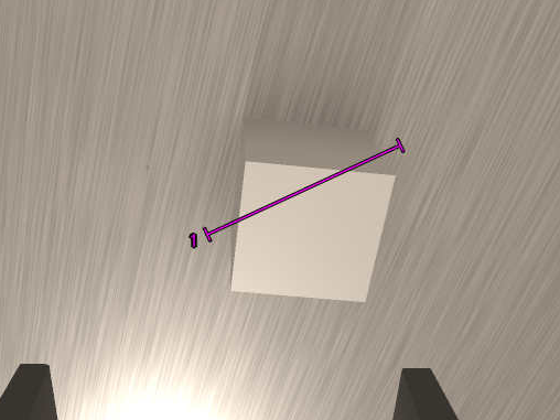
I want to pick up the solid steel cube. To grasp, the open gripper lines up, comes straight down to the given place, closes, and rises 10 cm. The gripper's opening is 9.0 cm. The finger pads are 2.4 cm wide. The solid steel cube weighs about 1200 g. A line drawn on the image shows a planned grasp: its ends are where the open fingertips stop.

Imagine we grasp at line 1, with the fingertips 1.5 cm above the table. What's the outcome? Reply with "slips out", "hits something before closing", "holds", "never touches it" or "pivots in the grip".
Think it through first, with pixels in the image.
Open fingertips: (207, 234) and (400, 145)
Way in: clear.
The fingers overlap it by 3.9 cm from their tips.
Width at the pads: 7.4 cm
Once gripped, the pads press on it head-on.
Weight: about 1200 g
Center of mass: (302, 206), 0.2 cm horizontally from the middle of where it's gripped
The pads can hold that.
Answer: holds
